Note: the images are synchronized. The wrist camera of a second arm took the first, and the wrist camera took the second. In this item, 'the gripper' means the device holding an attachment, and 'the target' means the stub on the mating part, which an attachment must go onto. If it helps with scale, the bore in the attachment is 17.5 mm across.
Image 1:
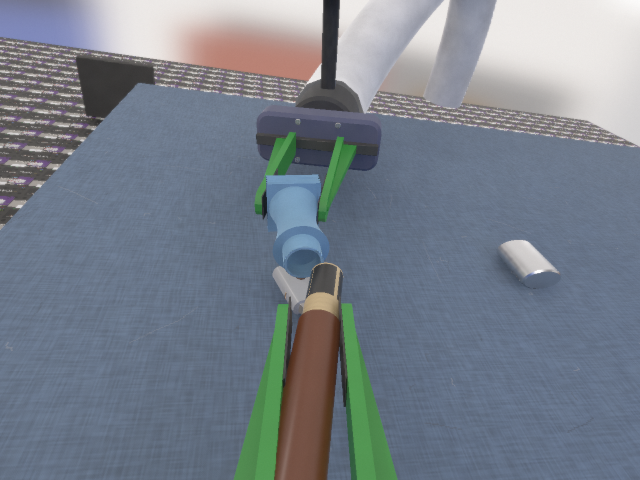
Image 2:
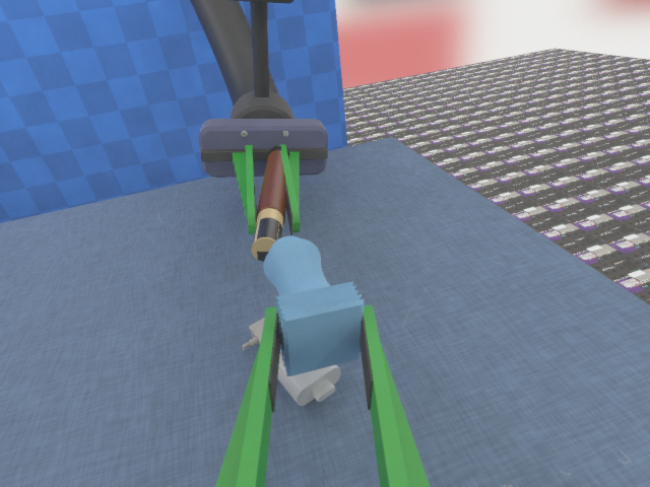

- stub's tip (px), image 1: x=327, y=275
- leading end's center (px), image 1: x=303, y=263
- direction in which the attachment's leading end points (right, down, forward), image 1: [0.15, 0.58, -0.80]
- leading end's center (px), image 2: x=287, y=252
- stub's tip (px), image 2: x=265, y=250
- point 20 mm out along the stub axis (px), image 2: x=262, y=273
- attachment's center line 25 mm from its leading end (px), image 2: x=299, y=279
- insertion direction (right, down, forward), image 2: [-0.04, -0.57, 0.82]
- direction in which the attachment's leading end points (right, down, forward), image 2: [-0.30, -0.51, 0.80]
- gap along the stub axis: 5.3 mm
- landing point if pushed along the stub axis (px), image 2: x=288, y=246
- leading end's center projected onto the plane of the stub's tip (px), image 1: x=302, y=269
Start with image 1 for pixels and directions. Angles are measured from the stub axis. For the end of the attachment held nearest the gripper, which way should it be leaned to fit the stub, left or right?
right
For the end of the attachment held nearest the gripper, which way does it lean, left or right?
left
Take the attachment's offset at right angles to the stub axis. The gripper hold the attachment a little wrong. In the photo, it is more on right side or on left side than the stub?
Left side
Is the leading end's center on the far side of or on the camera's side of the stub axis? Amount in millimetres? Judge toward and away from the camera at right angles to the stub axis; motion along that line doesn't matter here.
0.9 mm to the camera's side
